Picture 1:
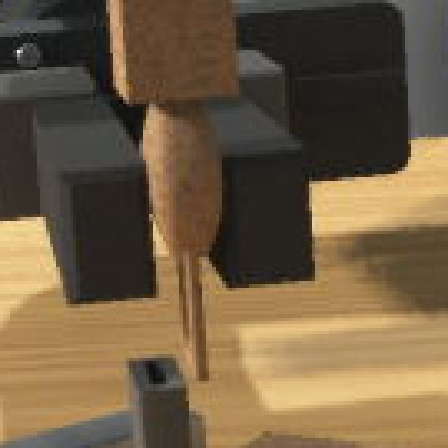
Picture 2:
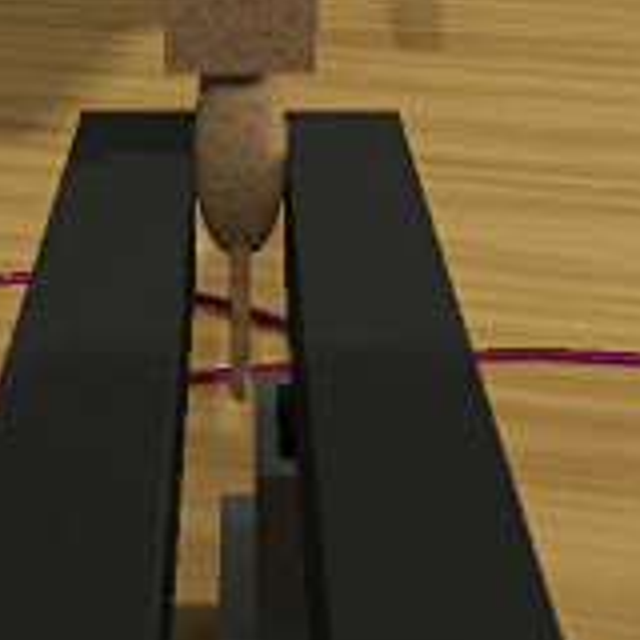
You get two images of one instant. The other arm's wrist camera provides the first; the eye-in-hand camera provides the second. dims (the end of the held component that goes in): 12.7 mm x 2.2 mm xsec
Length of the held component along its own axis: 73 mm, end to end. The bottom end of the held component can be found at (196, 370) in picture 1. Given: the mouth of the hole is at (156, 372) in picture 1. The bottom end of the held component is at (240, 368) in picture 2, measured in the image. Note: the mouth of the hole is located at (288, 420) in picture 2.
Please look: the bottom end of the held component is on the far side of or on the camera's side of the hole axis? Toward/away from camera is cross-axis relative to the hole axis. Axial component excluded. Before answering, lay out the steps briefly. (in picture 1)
Picture 1: tip at (196, 370), hole at (156, 372)
Picture 2: tip at (240, 368), hole at (288, 420)
Let g be the gap along the axis, d the offset away from picture 1's camera, and s the offset to the right in picture 1
s ≈ 6.3 mm
In picture 1 it looks -0.2 mm out along the axis: 0.96 g + 0.28 d = -0.2
In picture 2 it looks 5.6 mm out along the axis: 0.79 g - 0.61 d + 0.03 s = 5.6
Solving: g = 1.7 mm, d = -6.6 mm
Answer: camera's side
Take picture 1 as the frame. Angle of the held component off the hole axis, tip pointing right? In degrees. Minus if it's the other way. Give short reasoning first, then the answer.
Tip at (196, 370)
50 mm back along its center line: (171, 44)
If it were straight, that would be at (171, 44)
The difference has a component of 0.0 px left
At about 6.71 px/mm, that's 0.0 / 6.71 = 0.0 mm
Its rear end leans asin(0.0 / 50) = 0° that way
Answer: 0
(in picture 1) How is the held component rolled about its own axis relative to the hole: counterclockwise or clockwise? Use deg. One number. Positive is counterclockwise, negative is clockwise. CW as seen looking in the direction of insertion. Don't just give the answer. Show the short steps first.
Across its tip, its midline runs from (190, 371) to (203, 369)
Matched to the hole, that would run from (190, 371) to (203, 369)
So it's rolled about 0°
Answer: 0
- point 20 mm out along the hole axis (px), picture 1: (145, 247)
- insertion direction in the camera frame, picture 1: [0.08, 0.98, 0.17]
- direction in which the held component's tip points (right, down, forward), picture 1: [0.08, 0.98, 0.17]
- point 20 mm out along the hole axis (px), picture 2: (289, 266)
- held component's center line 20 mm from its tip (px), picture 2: (240, 220)
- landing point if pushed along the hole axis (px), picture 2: (240, 381)
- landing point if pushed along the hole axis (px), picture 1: (197, 381)
